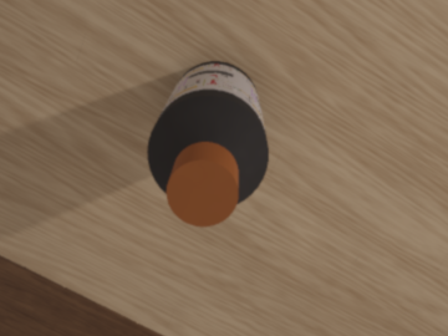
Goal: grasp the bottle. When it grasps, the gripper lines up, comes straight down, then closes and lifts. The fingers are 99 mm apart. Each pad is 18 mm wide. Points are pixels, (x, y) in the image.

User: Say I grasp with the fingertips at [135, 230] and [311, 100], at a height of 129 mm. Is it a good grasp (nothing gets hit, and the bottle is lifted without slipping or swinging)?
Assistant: Yes.
